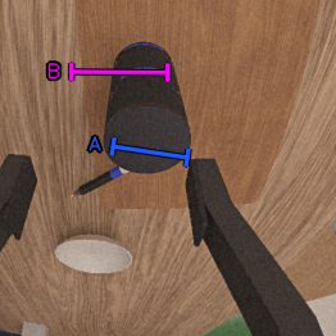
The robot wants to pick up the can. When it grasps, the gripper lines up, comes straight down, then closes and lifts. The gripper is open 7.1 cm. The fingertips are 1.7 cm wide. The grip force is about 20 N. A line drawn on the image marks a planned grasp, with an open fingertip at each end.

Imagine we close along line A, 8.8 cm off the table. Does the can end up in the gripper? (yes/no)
no
